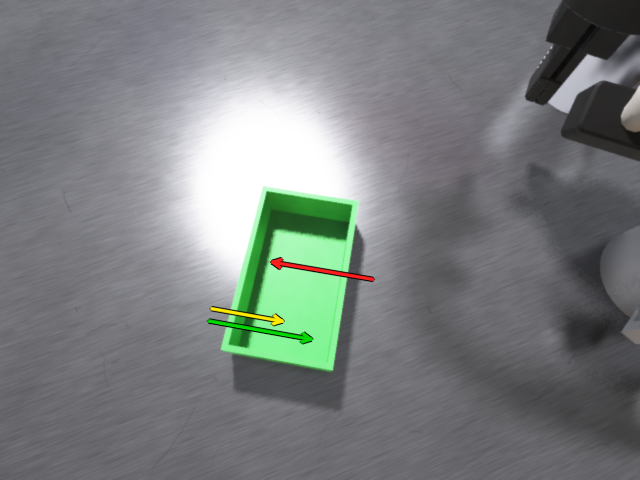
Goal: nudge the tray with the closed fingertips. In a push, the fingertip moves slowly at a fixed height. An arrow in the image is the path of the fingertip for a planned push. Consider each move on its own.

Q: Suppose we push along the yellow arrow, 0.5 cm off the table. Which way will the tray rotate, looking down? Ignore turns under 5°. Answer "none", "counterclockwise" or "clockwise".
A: counterclockwise

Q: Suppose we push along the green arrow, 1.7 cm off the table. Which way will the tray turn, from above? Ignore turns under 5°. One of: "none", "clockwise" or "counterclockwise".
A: counterclockwise

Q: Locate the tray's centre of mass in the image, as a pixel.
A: (296, 278)
